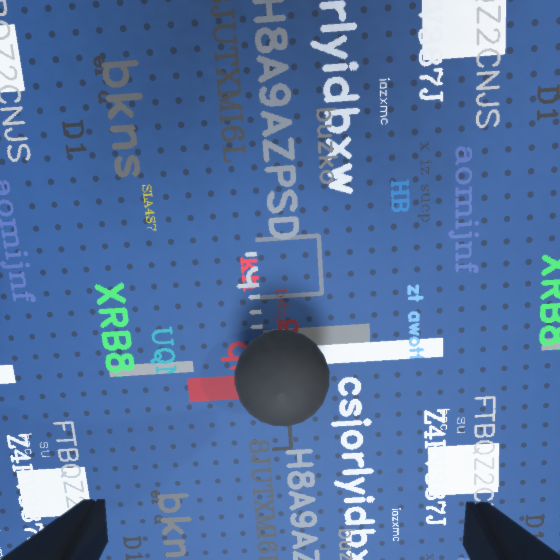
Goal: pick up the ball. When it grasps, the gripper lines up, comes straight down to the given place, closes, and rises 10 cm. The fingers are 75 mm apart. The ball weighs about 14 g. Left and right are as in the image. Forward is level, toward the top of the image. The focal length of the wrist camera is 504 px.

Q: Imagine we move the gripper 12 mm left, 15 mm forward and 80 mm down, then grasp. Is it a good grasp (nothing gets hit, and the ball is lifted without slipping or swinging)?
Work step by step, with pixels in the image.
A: Open fingertips: [147, 335] and [355, 336]
Their height above the table: 21 mm
Way in: clear.
The fingers overlap it by 9 mm from their tips.
They only catch its edge, so the first finger pushes it aside.
Answer: No
